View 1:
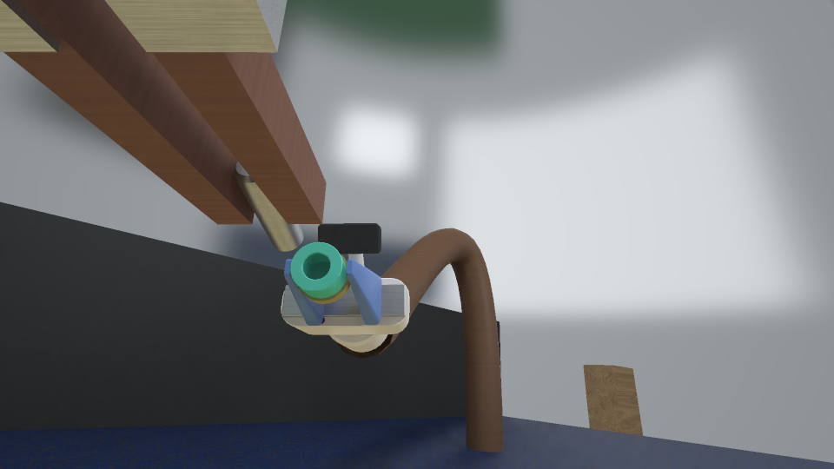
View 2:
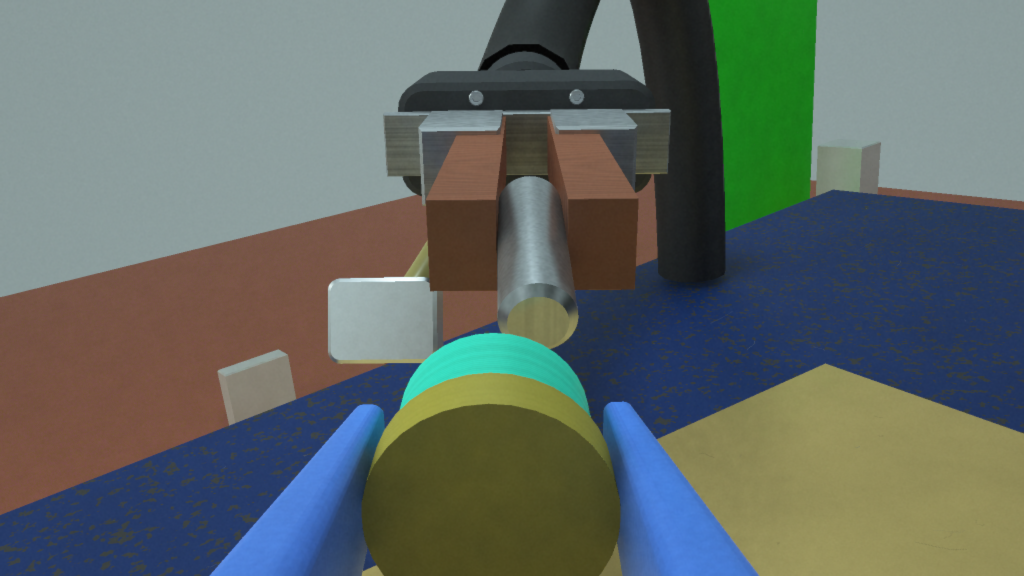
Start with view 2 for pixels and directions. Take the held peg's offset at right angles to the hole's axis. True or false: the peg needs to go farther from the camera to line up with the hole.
True

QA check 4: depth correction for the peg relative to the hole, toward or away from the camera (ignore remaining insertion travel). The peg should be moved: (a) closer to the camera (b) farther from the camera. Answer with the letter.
b

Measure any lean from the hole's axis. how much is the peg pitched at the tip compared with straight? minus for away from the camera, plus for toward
-12°

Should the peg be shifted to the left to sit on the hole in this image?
Yes

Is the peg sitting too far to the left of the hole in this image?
No

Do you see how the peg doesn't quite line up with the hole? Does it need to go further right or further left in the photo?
It needs to go further left.
